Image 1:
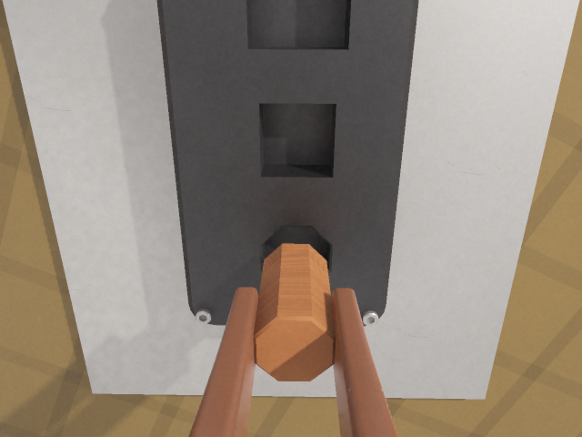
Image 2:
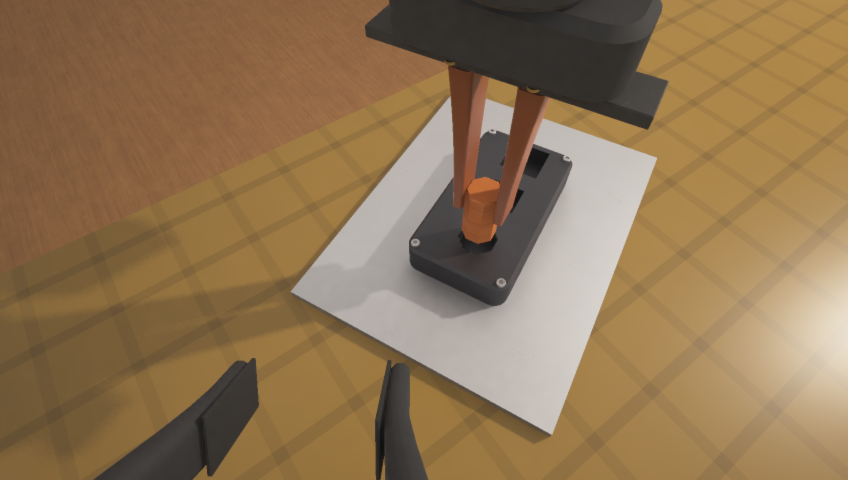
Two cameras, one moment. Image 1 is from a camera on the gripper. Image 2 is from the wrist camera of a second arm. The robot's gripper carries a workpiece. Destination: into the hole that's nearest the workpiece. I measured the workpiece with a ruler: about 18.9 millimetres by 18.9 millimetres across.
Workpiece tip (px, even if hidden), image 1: (295, 270)
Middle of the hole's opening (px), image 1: (296, 258)
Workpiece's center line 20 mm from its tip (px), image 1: (294, 308)
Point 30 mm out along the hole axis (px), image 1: (295, 313)
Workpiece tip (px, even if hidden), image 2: (478, 230)
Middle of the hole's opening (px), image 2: (477, 237)
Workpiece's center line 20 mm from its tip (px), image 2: (481, 209)
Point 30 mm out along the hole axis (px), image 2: (482, 207)
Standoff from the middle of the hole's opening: 7.4 mm
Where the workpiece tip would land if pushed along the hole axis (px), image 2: (477, 237)
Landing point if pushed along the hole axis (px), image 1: (295, 258)
